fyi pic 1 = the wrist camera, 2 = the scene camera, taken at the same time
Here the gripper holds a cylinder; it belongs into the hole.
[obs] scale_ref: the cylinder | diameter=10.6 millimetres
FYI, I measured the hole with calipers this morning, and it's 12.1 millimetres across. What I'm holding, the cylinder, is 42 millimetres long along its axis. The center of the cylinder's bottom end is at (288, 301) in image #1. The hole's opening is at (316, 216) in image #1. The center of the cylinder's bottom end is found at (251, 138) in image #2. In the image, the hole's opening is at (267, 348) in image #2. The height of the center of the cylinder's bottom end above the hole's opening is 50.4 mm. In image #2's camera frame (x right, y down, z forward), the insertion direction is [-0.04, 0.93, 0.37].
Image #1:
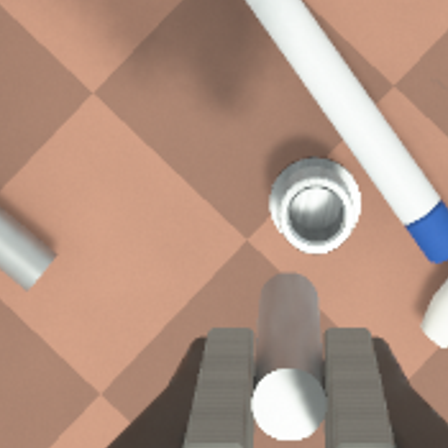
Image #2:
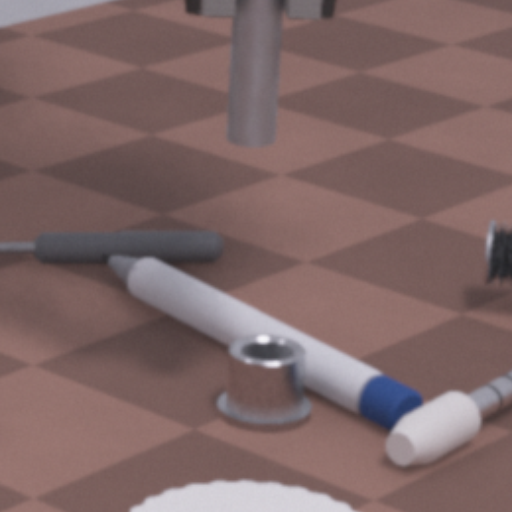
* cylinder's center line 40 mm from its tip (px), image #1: (289, 398)
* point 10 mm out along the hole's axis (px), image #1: (317, 226)
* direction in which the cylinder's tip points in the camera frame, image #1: [0.00, -0.06, 1.00]
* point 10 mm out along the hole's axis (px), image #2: (269, 307)
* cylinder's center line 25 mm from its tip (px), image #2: (257, 27)
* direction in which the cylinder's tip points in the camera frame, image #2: [-0.05, 0.91, 0.42]
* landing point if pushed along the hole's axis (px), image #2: (240, 354)
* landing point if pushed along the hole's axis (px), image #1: (288, 234)
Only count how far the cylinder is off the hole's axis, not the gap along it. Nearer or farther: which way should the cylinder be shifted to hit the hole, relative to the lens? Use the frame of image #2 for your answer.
Farther
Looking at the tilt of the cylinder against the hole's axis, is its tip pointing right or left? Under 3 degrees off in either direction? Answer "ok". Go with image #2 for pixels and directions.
ok
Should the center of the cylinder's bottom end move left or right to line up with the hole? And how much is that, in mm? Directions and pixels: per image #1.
right, 6.2 mm
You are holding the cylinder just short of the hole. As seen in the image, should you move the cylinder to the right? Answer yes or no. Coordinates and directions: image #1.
Yes
